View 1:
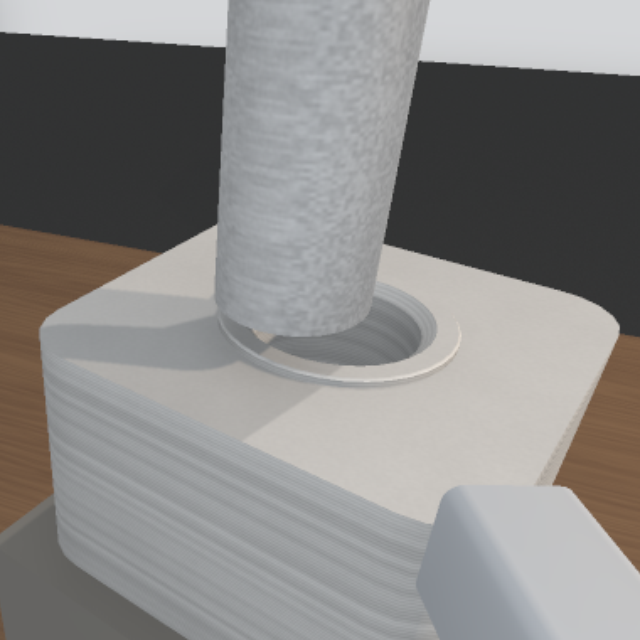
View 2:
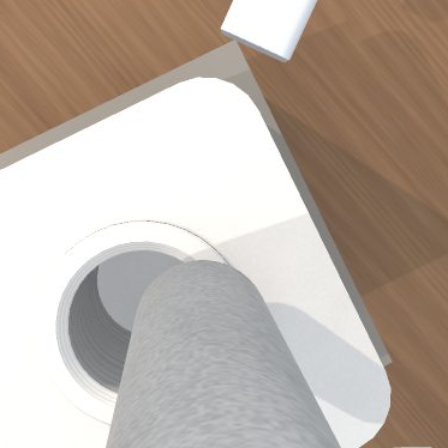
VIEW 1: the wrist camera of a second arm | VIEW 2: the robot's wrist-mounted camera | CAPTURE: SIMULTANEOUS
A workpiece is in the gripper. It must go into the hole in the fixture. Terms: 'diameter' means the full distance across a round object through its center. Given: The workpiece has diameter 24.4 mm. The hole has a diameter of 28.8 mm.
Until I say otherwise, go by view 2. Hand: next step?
Move the workpiece 11 mm left and 2 mm toward the bottom of the picture. Then guide it straight in.
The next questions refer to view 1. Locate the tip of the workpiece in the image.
(291, 296)
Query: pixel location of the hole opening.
(335, 314)
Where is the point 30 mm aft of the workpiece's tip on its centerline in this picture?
(314, 98)
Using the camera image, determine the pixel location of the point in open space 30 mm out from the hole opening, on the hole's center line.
(368, 134)
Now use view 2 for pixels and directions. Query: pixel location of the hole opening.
(142, 327)
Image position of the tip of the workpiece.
(202, 326)
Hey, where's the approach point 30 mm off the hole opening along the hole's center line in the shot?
(129, 377)
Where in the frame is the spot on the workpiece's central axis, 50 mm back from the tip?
(215, 431)
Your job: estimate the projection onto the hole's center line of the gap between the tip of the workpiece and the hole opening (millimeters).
7 mm
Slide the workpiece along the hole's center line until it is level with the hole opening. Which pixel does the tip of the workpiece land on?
(201, 317)
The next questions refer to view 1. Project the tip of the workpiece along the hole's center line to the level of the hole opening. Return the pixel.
(286, 333)
